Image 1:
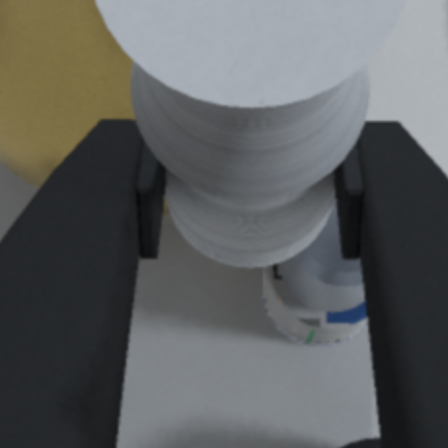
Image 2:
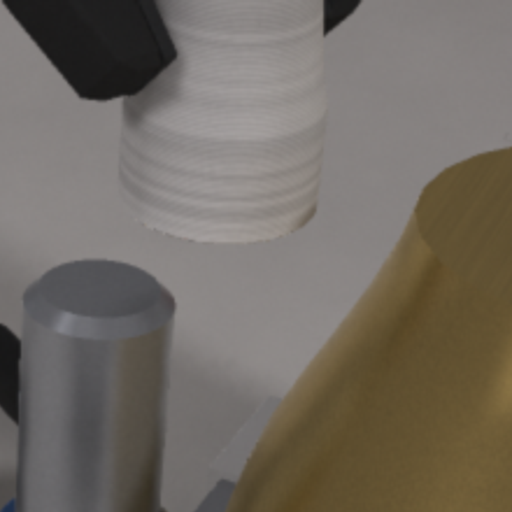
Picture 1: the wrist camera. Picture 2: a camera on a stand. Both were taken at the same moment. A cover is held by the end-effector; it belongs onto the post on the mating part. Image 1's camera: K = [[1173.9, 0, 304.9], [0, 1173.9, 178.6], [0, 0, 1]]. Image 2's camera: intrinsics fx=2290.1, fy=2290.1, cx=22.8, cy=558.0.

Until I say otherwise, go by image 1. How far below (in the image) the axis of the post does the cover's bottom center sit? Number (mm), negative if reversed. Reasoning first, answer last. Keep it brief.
Bottom at [250, 183], post at [346, 223]
Gap along the axis ≈ 10.2 mm
Pushed straight on, it lands at [250, 198]
Its miss has a component of 24.0 px up in the image
Scale that way ≈ 6.14 px/mm
Offset = 24.0 / 6.14 = 3.9 mm
So: -3.9
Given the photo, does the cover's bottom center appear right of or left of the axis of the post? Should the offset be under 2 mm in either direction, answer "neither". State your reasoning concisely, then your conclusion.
Bottom at [250, 183], post at [346, 223]
Gap along the axis ≈ 10.2 mm
Pushed straight on, it lands at [250, 198]
Its miss has a component of 96.1 px left
Scale that way ≈ 6.27 px/mm
Offset = 96.1 / 6.27 = 15.3 mm
So: Left
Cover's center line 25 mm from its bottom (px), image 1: [250, 140]
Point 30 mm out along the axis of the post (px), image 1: [364, 179]
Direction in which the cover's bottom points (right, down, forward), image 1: [-0.05, 0.23, 0.97]
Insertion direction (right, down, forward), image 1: [-0.05, 0.23, 0.97]
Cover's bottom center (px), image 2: [216, 199]
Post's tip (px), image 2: [99, 288]
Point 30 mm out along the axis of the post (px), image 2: [112, 68]
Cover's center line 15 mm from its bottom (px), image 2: [226, 90]
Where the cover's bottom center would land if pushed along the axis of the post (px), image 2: [210, 269]
